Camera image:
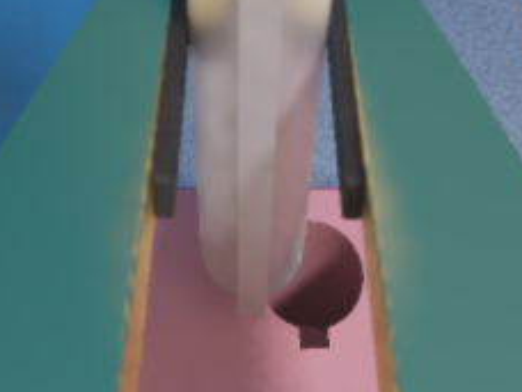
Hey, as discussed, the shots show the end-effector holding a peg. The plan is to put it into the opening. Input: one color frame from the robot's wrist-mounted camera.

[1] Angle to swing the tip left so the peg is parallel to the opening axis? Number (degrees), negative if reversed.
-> -1
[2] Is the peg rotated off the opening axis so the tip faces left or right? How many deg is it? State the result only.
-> left, 1°
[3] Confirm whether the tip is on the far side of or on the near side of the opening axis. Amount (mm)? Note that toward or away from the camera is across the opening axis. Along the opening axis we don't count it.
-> far side, 2.3 mm
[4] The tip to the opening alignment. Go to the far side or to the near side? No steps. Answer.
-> near side
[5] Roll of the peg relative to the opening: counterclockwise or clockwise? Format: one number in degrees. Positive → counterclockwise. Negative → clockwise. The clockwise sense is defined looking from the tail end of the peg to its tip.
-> -1
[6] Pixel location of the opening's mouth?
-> (310, 273)
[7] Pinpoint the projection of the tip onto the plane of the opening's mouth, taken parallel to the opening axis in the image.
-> (251, 253)
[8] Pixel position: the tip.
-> (251, 242)
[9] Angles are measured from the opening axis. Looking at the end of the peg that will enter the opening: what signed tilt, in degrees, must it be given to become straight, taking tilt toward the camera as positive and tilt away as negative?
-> 3°
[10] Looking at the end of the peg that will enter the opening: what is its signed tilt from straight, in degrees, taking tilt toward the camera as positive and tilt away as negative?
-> -3°
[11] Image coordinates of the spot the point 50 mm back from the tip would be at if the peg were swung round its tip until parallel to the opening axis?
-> (250, 39)
